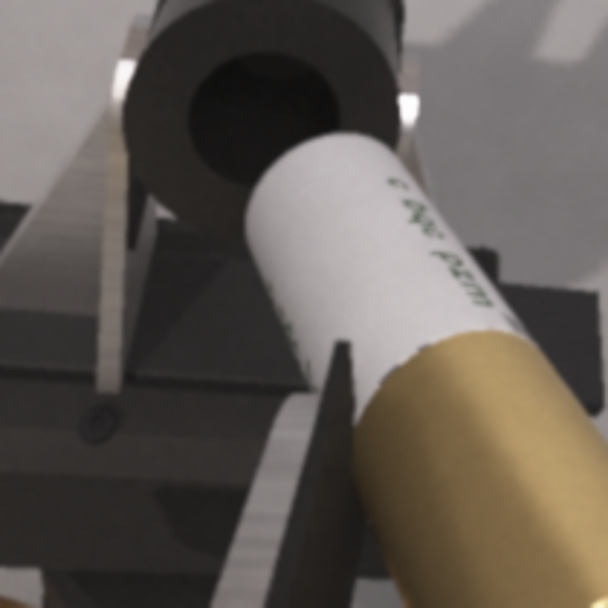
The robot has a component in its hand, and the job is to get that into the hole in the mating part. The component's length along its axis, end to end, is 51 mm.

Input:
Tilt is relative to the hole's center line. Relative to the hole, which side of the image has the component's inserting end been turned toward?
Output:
Left

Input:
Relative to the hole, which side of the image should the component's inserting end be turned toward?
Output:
Right

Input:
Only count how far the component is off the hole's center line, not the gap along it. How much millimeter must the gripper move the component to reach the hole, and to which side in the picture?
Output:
6.7 mm to the left
